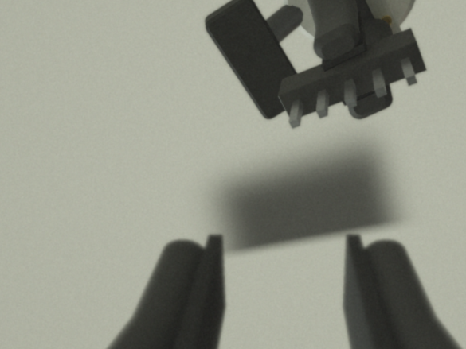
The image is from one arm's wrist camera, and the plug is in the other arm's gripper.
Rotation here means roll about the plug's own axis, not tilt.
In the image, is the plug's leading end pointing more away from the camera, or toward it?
Toward
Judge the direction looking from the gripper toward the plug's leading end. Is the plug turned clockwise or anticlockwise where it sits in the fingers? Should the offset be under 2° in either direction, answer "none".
Anticlockwise
